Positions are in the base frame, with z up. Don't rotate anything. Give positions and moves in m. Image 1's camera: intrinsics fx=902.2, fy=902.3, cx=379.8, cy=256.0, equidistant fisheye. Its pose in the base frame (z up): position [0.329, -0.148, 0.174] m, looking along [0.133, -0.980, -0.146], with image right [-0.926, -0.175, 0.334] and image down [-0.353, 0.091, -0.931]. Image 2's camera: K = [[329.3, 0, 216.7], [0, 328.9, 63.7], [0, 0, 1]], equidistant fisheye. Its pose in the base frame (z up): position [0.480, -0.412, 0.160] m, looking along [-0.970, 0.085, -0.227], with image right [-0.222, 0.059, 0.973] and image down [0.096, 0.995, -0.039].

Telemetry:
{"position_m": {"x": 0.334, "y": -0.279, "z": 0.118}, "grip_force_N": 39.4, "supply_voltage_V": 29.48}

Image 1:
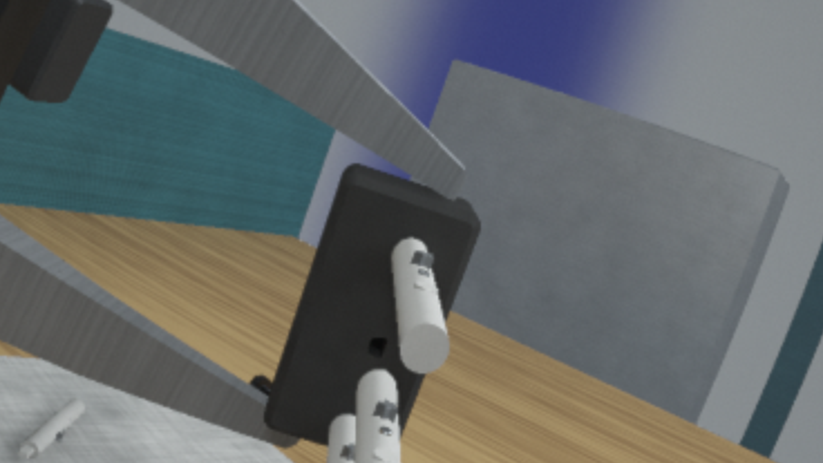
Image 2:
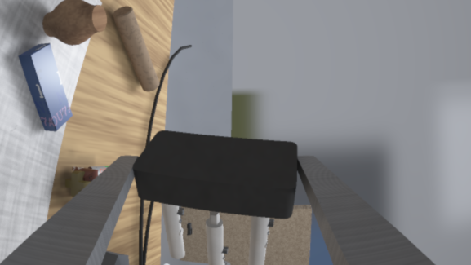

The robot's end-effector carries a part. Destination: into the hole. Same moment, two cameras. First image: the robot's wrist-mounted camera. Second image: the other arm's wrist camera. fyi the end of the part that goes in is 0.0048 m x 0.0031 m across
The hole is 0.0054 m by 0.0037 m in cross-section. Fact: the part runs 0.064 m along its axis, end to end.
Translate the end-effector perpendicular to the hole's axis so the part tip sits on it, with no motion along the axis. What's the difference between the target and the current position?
{"x": 0.000, "y": 0.000, "z": 0.000}

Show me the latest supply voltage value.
29.48 V

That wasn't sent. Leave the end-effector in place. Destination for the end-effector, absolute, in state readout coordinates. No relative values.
{"x": 0.334, "y": -0.279, "z": 0.118}
